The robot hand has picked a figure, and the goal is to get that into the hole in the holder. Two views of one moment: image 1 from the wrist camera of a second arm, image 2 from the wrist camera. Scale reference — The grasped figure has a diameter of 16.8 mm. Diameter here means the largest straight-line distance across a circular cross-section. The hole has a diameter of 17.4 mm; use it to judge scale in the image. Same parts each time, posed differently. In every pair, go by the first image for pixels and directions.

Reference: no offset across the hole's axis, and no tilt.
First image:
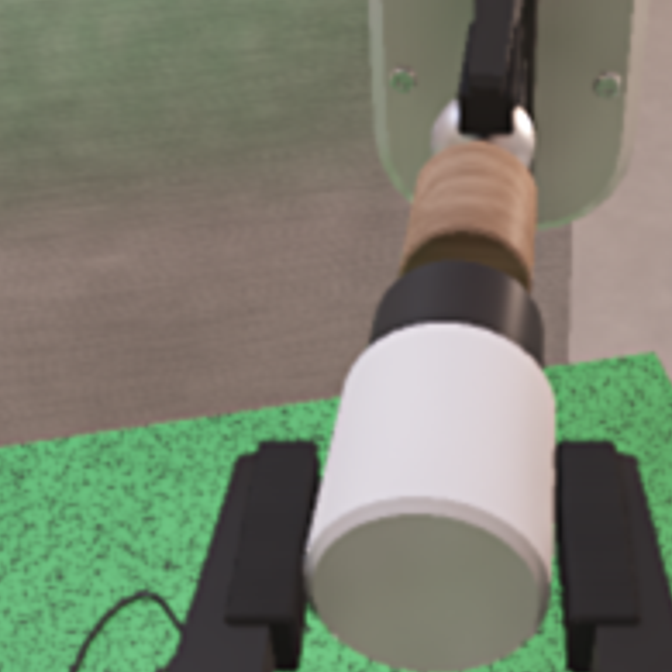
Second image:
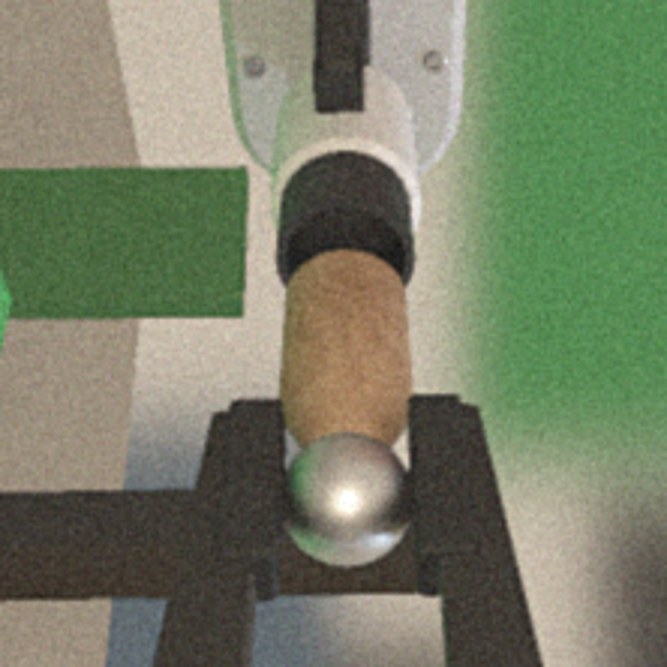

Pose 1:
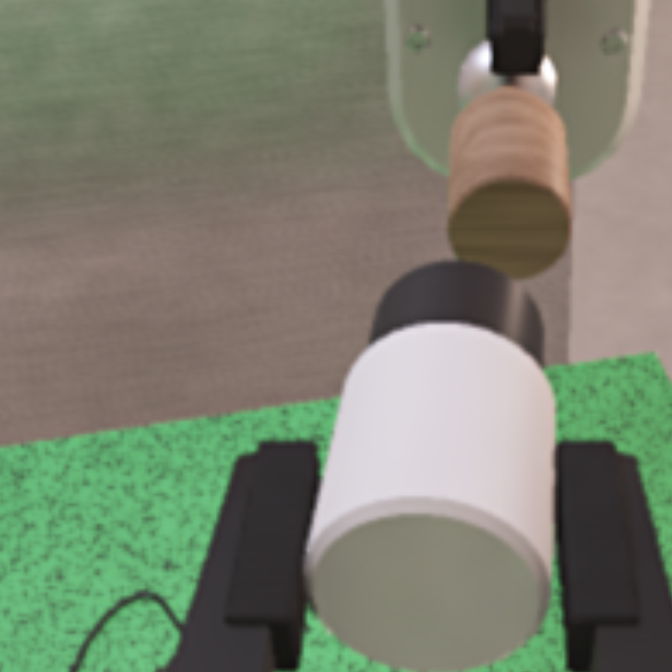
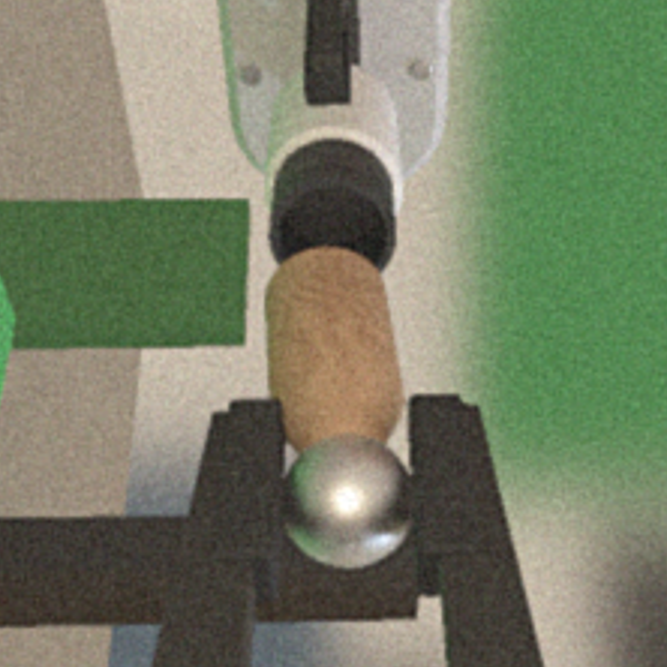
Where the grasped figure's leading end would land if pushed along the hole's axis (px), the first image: (500, 341)

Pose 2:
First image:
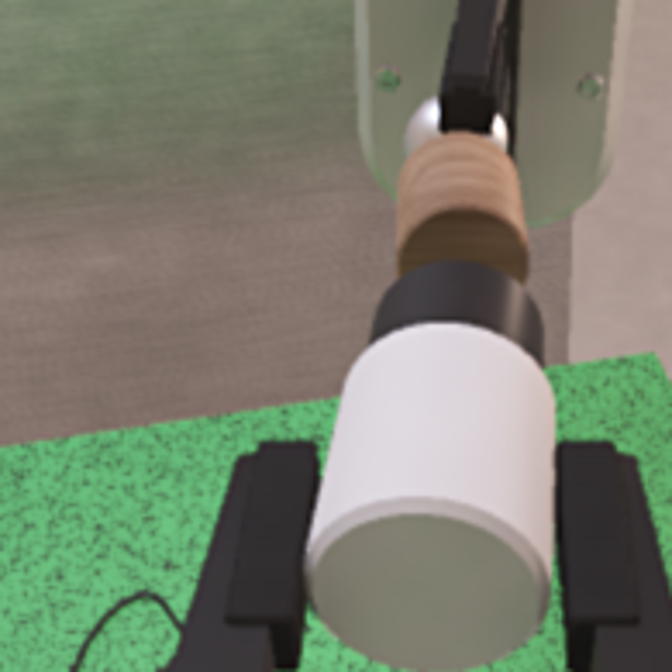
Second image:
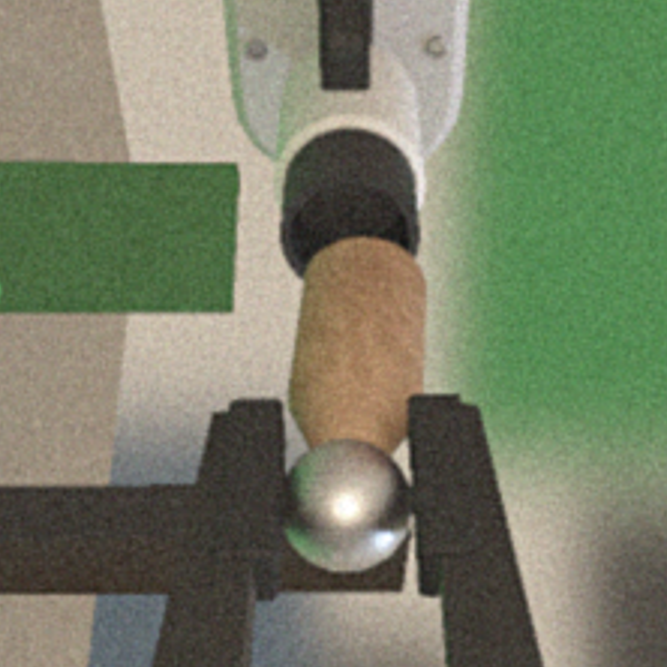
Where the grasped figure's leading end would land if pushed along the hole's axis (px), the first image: (455, 321)

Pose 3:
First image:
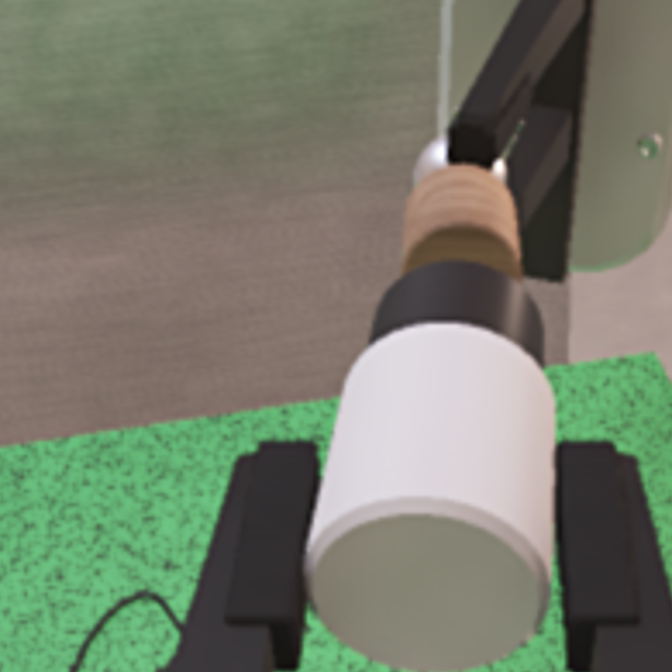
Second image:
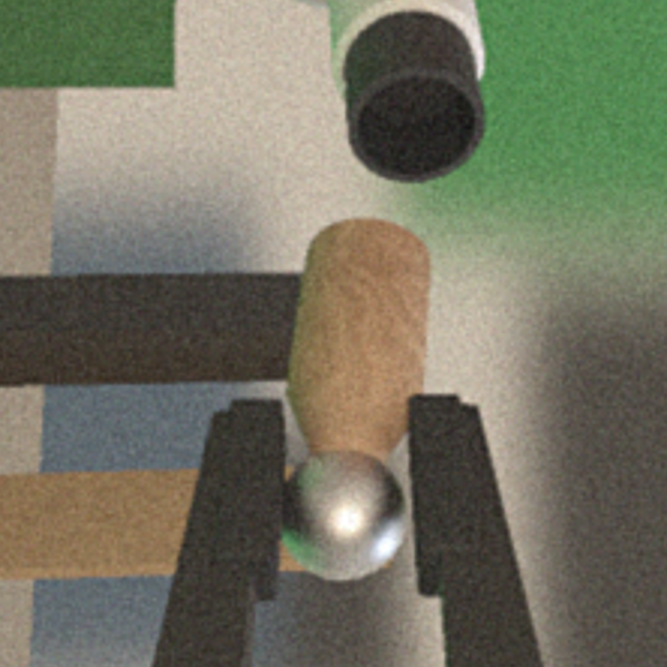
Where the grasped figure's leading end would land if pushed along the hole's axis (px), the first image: (446, 392)
